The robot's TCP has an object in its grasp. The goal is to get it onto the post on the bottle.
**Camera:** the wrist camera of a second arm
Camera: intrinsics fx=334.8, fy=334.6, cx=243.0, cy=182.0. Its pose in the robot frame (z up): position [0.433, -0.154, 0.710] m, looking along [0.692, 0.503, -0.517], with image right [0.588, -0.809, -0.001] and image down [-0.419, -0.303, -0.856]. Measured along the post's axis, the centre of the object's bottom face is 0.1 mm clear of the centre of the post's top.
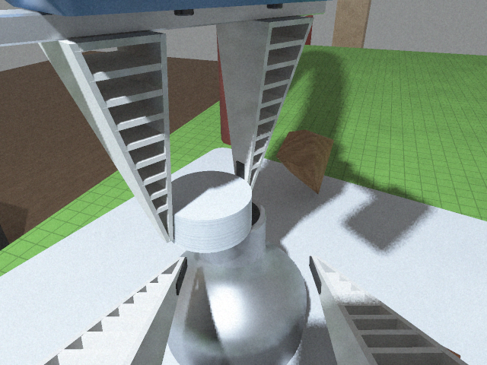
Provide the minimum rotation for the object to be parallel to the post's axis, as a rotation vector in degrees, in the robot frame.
[0, 0, 0]

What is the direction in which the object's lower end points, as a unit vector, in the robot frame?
[0.00, 0.00, -1.00]

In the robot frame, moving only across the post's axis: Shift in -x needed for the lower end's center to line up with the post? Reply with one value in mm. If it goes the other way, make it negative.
-12.7

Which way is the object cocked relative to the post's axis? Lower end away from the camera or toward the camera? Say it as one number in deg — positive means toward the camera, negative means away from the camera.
0

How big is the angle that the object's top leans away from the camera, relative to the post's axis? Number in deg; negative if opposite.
0

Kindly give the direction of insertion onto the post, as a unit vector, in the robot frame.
[0.00, 0.00, -1.00]

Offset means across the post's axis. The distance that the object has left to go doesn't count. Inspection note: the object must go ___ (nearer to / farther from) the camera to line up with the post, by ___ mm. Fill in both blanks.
Farther from, 7.5 mm

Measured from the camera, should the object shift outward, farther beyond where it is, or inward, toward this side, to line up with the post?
Outward

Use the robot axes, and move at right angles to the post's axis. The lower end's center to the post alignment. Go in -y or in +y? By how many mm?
-y, 3.2 mm

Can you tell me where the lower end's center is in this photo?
[209, 223]

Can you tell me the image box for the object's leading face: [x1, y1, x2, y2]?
[166, 200, 251, 253]

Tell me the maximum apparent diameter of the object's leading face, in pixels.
86 px

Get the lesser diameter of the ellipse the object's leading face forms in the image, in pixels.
53 px

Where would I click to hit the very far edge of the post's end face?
[230, 195]

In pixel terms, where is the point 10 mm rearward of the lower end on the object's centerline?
[207, 205]

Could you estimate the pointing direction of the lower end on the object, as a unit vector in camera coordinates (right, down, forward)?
[0.00, 0.86, 0.52]

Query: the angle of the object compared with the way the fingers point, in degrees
0°

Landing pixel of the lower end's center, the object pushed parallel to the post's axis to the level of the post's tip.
[209, 224]
